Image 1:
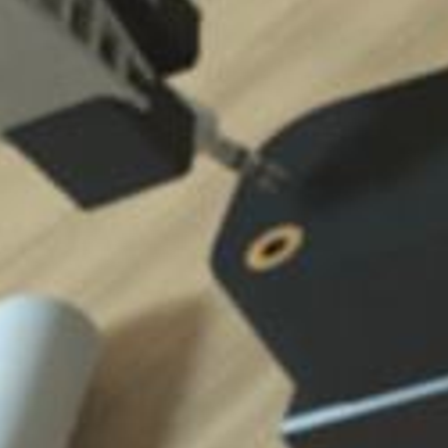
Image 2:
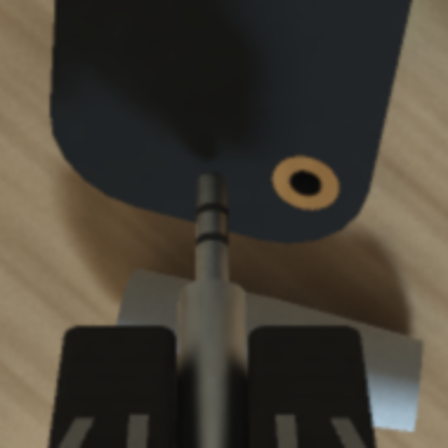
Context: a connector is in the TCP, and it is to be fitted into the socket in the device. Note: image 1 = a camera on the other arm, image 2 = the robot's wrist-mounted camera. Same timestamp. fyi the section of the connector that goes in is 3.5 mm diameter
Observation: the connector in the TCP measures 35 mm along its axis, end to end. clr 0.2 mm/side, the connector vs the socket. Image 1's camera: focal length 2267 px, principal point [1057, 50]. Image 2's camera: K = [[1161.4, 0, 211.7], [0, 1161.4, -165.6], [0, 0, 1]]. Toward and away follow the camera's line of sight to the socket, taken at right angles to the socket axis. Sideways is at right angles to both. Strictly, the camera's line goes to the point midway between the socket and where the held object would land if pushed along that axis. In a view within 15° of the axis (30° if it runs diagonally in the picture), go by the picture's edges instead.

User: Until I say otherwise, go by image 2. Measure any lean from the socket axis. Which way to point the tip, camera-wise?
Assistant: Away from the camera.

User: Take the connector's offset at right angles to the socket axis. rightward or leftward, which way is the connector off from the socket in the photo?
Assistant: leftward

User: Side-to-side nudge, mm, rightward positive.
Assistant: 10.3 mm

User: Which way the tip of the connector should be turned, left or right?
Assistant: It should be turned to the right.
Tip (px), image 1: [280, 184]
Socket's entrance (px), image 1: [274, 247]
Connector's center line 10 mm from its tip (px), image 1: [223, 149]
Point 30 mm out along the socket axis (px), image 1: [149, 72]
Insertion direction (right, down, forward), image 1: [0.31, 0.76, 0.57]
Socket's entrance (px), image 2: [305, 183]
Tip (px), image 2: [212, 177]
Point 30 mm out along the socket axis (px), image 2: [250, 409]
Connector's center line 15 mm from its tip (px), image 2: [212, 305]
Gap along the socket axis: 2.4 mm
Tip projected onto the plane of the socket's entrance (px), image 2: [217, 163]
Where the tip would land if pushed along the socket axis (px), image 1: [289, 197]

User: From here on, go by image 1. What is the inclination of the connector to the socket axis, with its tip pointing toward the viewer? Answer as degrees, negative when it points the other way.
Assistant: -5.3

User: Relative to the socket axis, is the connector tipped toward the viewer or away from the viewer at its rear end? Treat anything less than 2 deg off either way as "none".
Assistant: Toward
